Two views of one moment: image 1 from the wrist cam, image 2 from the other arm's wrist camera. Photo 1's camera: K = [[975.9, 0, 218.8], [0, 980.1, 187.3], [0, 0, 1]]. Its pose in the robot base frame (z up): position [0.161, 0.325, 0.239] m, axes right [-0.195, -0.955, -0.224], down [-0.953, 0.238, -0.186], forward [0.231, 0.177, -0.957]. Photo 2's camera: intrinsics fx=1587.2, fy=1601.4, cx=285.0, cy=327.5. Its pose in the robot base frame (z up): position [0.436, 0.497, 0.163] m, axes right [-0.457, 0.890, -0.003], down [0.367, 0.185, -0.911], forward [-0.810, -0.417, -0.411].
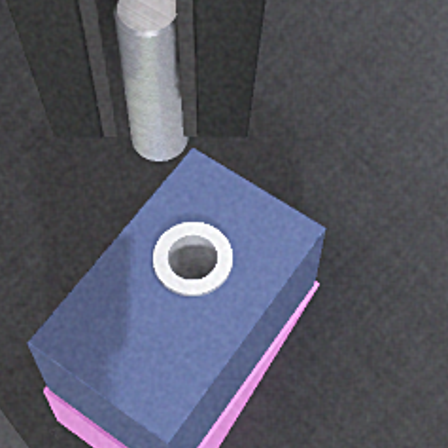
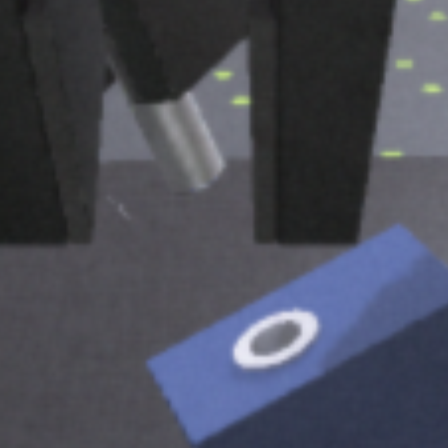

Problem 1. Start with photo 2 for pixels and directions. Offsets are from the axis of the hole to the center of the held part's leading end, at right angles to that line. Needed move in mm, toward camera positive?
-7 mm
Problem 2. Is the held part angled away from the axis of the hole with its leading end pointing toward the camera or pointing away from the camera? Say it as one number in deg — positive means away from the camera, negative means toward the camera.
0.0
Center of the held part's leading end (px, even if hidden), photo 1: [160, 138]
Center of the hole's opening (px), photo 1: [192, 257]
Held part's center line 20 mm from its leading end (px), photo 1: [153, 71]
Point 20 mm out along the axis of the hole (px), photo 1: [190, 212]
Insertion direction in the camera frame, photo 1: [0.00, 0.50, 0.87]
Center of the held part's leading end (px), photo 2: [197, 178]
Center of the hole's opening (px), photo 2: [275, 338]
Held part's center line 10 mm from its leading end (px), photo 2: [173, 128]
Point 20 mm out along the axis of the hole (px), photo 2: [233, 251]
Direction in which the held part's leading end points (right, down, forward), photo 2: [0.37, 0.79, 0.49]
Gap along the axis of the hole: 39 mm
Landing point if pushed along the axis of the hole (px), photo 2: [281, 356]
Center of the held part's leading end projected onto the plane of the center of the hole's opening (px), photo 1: [169, 236]
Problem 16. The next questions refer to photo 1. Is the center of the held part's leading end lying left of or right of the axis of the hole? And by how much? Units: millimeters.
5 mm left
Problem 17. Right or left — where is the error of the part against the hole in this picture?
Left
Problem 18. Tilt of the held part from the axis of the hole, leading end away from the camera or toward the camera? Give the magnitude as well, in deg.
0.0 degrees
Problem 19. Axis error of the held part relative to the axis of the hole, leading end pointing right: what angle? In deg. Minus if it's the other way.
0.0
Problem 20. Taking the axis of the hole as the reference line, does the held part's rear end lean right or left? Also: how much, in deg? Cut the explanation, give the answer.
0.0 degrees
